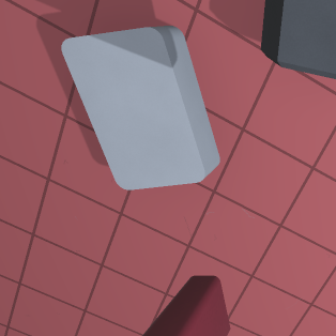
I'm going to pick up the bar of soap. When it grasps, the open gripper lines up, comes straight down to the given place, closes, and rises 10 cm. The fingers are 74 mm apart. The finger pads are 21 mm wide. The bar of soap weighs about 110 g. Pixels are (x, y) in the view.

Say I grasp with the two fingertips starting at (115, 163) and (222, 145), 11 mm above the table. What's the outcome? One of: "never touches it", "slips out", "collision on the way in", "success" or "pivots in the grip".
success
